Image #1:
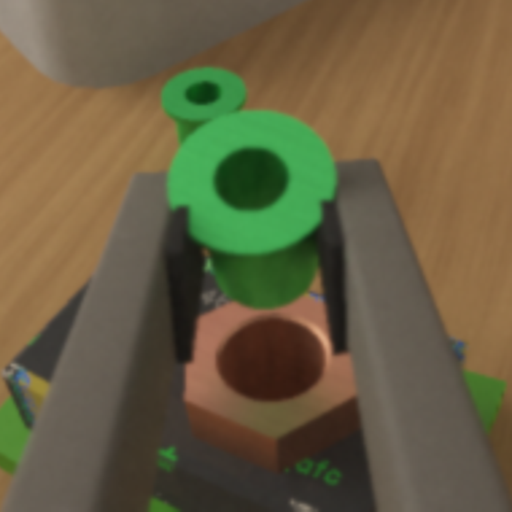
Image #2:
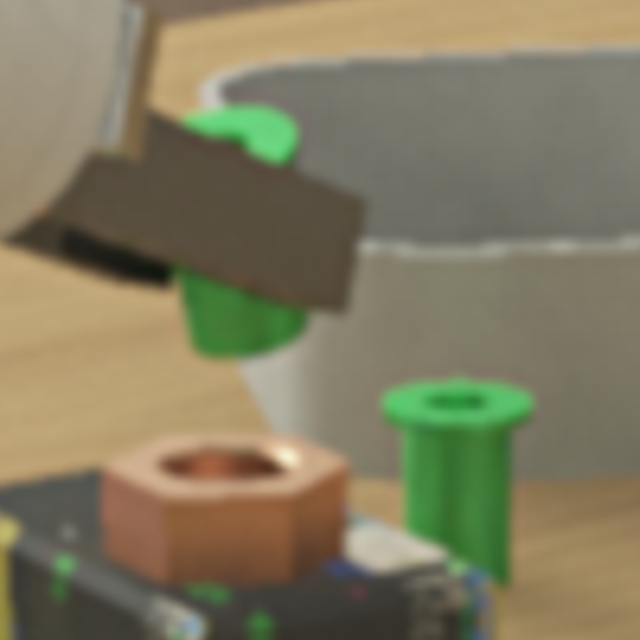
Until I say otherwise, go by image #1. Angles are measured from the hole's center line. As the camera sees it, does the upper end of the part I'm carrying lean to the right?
No

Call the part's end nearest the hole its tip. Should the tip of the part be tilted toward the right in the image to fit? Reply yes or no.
no

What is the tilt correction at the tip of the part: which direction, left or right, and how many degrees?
Left, 2°

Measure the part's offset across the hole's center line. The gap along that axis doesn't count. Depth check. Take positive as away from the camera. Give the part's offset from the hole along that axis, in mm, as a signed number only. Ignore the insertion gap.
+6

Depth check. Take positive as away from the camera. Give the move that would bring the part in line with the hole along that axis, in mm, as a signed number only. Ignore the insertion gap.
-6

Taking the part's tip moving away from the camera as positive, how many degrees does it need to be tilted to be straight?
-17°
